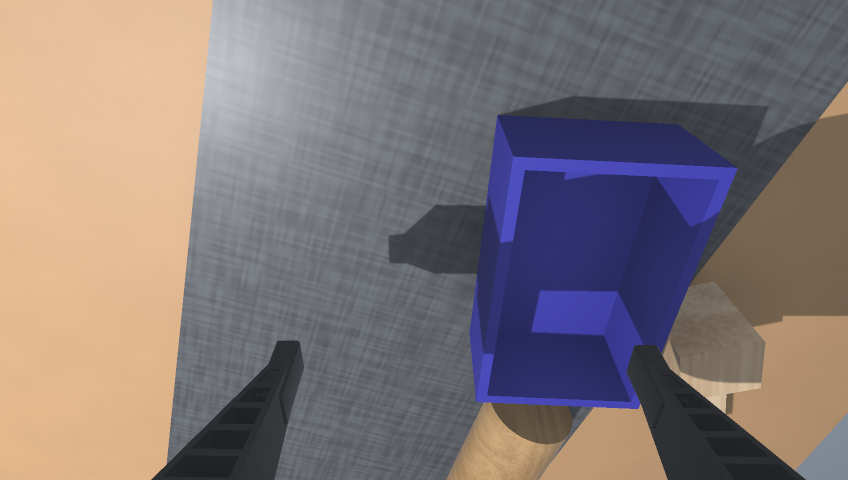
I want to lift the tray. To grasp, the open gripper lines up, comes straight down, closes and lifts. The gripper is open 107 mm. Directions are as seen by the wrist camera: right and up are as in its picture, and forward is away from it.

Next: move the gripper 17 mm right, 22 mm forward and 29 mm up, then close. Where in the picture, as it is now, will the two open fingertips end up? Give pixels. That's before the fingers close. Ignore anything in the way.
(362, 261) and (648, 265)

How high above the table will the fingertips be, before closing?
23 mm

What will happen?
A finger hits the tray on the way in.

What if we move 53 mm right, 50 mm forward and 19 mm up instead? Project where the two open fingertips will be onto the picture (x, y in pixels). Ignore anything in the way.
(455, 284) and (704, 286)

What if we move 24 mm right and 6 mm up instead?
(375, 337) and (702, 341)

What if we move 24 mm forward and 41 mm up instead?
(318, 231) and (602, 234)

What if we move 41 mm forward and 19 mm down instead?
(327, 377) and (587, 380)

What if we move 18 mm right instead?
(357, 354) and (684, 358)

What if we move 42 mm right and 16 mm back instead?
(432, 366) and (796, 371)

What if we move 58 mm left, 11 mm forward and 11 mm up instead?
(145, 314) and (450, 318)

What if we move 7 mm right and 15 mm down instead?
(324, 400) and (651, 405)
